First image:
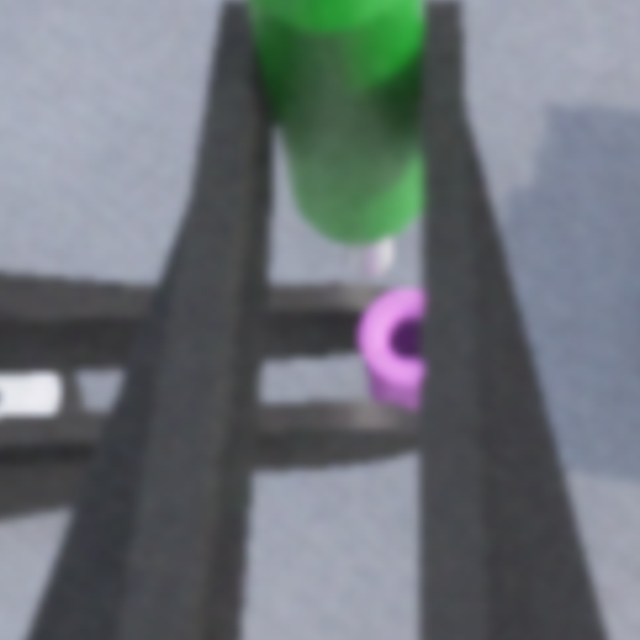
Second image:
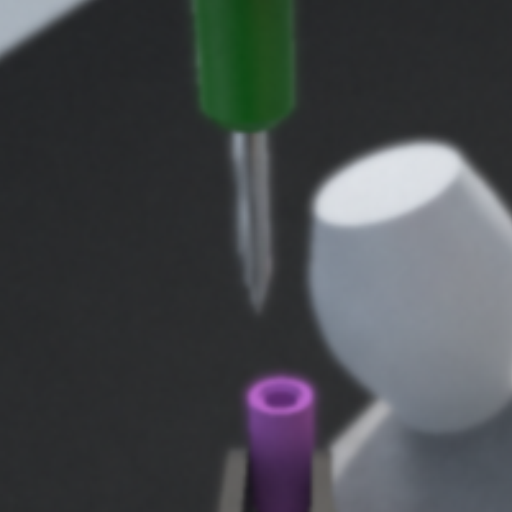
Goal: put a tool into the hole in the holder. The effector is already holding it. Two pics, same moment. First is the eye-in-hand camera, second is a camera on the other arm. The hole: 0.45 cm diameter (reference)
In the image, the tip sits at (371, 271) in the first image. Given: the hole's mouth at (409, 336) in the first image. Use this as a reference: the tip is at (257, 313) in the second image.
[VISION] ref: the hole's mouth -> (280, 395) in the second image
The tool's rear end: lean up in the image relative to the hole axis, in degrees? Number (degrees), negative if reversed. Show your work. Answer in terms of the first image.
Tip at (371, 271)
50 mm back along its center line: (345, 72)
If it were straight, that would be at (351, 74)
The difference has a component of 2.1 px up in the image
At about 14.34 px/mm, that's 2.1 / 14.34 = 0.1 mm
Its rear end leans asin(0.1 / 50) = 0° that way
=> 0

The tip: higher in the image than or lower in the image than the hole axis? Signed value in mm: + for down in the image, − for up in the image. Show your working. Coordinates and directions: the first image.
Tip at (371, 271), hole at (409, 336)
Gap along the axis ≈ 14.1 mm
Pushed straight in, it lands at (375, 312)
Its miss has a component of 24.5 px up in the image
Scale that way ≈ 10.85 px/mm
Offset = 24.5 / 10.85 = 2.3 mm
=> -2.3

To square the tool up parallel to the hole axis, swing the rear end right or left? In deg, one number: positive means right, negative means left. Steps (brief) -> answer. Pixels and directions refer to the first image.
Tip at (371, 271)
50 mm back along its center line: (345, 72)
If it were straight, that would be at (351, 74)
The difference has a component of 6.7 px left
At about 15.19 px/mm, that's 6.7 / 15.19 = 0.4 mm
Its rear end leans asin(0.4 / 50) = 0° that way
=> 0

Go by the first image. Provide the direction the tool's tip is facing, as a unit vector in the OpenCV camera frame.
[0.03, 0.30, 0.95]

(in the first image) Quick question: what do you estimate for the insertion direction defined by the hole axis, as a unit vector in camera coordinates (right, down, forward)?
[0.02, 0.30, 0.96]

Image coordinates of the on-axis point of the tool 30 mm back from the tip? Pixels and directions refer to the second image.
(246, 70)

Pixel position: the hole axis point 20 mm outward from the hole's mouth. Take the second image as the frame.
(276, 258)

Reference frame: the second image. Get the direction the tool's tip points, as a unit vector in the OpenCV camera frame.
[0.00, 0.77, 0.64]

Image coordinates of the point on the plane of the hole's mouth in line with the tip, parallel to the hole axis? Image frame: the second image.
(261, 408)
